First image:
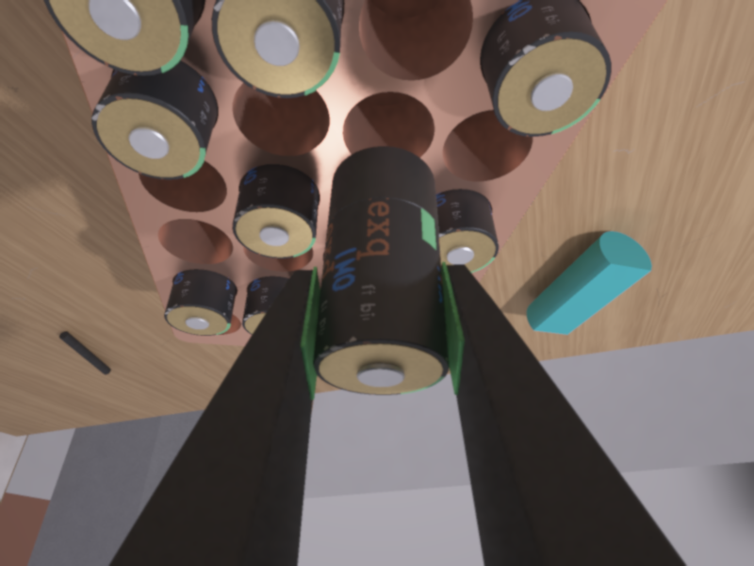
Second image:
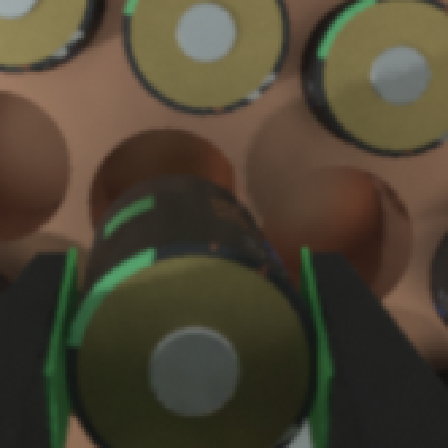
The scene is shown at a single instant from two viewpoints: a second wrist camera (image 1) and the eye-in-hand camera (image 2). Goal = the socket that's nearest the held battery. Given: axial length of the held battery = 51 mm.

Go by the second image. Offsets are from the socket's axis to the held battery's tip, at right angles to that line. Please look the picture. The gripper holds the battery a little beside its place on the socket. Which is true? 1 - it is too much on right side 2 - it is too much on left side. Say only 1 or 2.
1
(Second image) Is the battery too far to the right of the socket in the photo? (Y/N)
Y
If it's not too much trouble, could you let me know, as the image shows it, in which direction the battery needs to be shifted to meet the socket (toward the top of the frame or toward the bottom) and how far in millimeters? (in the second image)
Toward the top of the frame, 3.9 mm
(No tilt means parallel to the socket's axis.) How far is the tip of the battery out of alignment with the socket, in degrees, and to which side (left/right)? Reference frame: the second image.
2 degrees, left
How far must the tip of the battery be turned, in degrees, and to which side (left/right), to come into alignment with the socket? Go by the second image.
2 degrees, right
